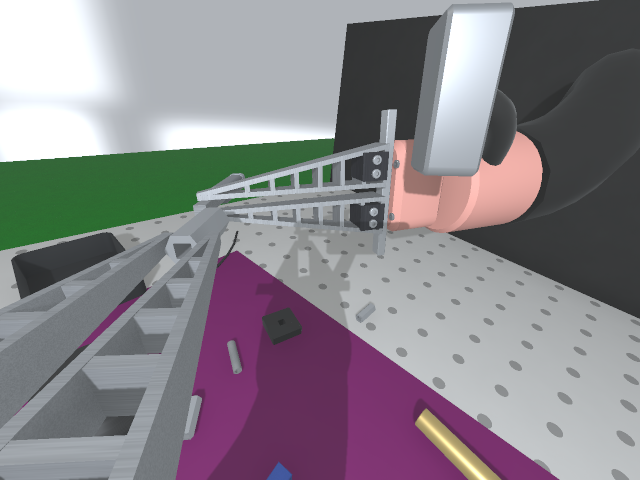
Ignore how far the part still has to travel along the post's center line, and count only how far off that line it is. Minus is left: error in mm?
8.2 mm

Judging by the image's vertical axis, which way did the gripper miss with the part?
Down

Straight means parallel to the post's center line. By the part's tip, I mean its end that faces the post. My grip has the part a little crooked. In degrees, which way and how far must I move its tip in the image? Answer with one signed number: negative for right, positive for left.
2.5°
